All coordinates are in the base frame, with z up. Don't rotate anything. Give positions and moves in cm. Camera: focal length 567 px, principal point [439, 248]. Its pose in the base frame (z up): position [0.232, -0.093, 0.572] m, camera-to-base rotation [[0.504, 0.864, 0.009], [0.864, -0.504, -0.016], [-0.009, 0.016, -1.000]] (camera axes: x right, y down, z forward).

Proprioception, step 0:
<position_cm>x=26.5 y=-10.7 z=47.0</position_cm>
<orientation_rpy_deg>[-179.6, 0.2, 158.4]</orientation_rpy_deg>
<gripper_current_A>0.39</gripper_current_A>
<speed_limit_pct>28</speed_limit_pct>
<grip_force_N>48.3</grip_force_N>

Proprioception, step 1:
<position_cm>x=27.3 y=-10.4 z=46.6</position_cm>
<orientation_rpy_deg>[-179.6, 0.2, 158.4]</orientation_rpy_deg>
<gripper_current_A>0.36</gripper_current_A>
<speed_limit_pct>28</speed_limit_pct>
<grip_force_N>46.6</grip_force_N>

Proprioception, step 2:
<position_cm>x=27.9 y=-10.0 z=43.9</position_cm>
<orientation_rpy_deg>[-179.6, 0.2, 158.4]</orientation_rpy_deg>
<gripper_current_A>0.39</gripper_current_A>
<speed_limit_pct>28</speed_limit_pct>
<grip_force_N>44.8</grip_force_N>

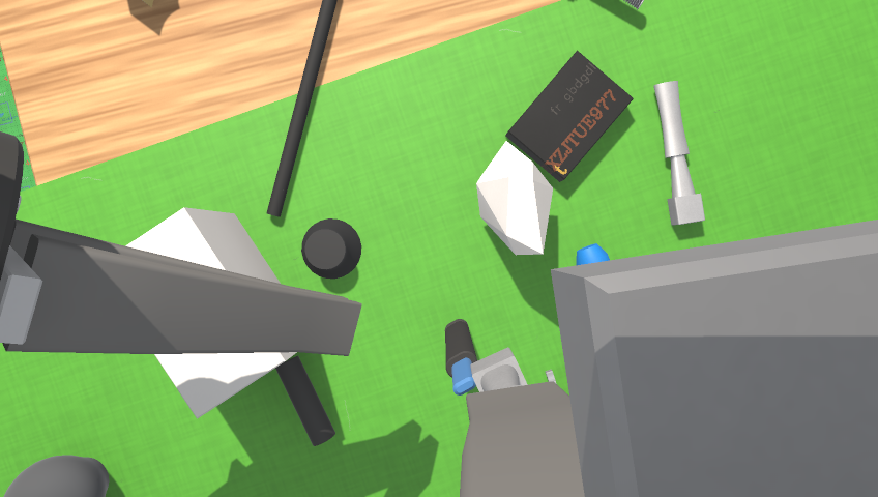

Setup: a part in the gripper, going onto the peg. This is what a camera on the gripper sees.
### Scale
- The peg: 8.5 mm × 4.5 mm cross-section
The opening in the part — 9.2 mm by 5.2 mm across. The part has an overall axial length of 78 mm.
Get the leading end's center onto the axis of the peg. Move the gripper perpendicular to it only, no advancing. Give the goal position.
x=27.9 y=-11.2 z=43.9
